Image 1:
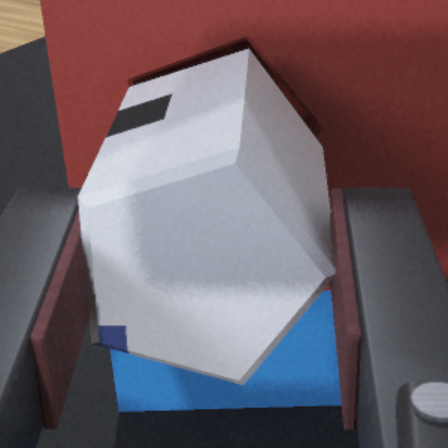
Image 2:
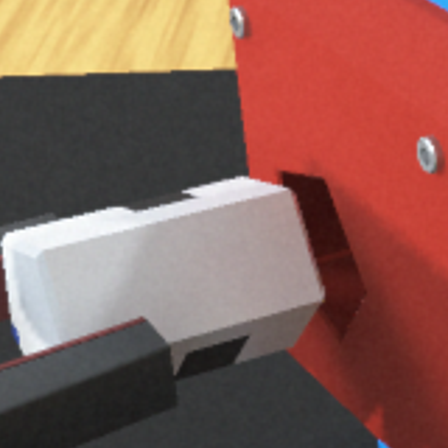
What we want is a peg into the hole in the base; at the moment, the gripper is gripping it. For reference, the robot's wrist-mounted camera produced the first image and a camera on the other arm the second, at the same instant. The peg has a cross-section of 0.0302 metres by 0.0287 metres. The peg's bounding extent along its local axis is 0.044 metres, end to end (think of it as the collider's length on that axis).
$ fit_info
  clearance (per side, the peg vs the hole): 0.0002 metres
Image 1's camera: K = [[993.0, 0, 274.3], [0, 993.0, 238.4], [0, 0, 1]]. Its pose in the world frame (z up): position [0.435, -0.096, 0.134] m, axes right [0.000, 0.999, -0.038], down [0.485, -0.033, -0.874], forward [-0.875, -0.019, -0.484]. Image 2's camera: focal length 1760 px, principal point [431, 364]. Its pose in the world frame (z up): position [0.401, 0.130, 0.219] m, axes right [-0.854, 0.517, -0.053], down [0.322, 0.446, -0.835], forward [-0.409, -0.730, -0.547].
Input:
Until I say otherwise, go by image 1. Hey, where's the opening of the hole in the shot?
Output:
[220, 135]

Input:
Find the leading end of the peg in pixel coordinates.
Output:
[218, 144]

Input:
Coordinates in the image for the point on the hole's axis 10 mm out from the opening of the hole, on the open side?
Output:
[217, 162]

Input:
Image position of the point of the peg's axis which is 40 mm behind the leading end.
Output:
[200, 260]

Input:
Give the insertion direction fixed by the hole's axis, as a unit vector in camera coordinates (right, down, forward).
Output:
[0.00, -0.48, 0.87]

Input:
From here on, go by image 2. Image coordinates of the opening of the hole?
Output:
[318, 250]

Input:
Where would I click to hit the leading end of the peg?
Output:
[284, 255]

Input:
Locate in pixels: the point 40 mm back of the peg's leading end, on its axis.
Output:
[58, 315]

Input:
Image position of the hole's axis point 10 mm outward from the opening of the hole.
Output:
[265, 268]

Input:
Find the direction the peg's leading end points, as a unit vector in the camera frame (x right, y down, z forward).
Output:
[0.85, -0.26, 0.45]

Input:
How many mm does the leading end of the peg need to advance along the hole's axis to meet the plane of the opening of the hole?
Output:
6 mm

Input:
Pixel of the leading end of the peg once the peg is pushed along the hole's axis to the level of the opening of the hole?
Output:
[317, 244]

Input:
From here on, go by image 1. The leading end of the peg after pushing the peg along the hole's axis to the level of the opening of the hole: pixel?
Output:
[220, 128]

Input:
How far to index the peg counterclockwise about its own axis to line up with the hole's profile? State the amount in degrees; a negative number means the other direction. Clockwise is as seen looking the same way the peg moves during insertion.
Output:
2

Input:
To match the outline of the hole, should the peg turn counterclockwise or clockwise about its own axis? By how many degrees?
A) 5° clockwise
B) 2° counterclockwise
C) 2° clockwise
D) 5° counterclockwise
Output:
B

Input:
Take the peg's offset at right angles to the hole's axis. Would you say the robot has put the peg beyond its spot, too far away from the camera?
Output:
No

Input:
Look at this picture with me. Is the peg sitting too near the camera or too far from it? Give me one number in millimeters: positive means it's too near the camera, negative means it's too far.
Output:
+1 mm

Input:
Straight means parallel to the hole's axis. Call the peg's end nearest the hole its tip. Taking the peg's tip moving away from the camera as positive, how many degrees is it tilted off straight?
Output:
4°

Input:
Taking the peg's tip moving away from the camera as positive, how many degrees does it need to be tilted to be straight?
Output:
-4°

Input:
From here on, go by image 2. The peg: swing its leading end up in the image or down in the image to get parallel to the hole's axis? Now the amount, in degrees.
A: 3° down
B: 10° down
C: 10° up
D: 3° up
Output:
D

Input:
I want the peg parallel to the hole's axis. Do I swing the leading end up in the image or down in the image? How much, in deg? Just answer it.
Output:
up, 3°
